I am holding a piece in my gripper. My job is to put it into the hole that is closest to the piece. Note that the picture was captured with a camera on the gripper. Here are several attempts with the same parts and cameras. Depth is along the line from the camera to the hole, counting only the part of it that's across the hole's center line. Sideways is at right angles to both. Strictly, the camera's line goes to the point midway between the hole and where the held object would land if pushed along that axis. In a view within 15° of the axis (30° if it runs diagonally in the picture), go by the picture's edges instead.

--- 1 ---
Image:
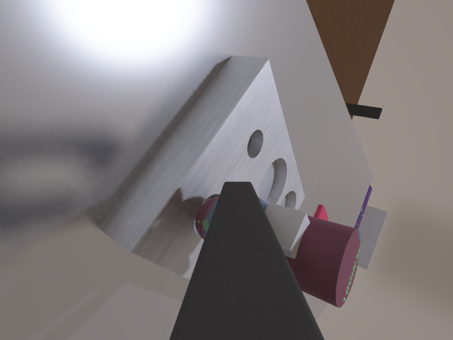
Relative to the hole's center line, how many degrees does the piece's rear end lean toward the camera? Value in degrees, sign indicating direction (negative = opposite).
7.0
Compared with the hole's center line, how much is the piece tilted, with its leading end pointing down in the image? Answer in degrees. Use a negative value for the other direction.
5.6
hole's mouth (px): (210, 216)

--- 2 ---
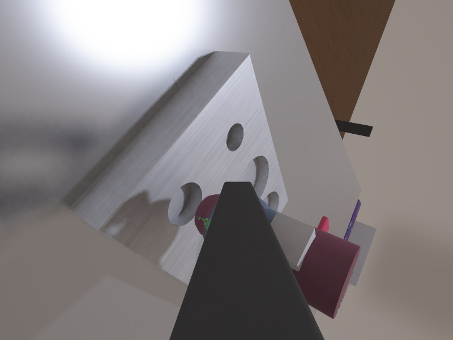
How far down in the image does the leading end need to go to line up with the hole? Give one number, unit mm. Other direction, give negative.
1.6
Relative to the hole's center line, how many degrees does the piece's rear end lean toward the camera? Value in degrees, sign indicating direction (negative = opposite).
0.0
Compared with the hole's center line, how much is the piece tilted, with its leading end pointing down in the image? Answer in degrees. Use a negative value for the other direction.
0.0
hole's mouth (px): (186, 204)

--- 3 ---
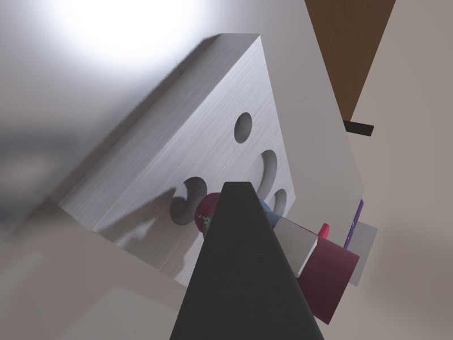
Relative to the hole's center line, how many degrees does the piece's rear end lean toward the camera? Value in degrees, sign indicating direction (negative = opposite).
-3.5
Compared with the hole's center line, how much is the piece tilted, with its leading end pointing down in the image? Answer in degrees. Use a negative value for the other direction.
-3.7
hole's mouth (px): (189, 201)
